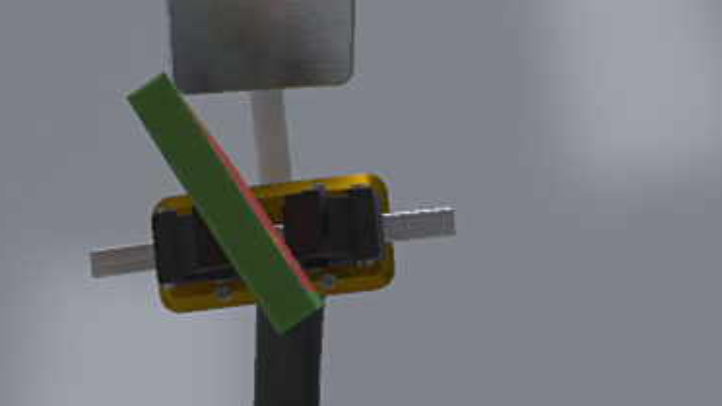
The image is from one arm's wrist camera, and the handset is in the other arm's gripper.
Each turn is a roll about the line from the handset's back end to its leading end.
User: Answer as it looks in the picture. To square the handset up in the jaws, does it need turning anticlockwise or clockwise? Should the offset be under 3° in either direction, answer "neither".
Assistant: Clockwise
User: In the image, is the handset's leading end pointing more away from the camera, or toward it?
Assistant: Toward
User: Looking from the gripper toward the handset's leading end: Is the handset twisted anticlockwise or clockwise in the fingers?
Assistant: Clockwise
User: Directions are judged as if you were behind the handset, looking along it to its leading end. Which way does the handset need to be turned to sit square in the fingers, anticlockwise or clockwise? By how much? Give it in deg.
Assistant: Anticlockwise, 27°
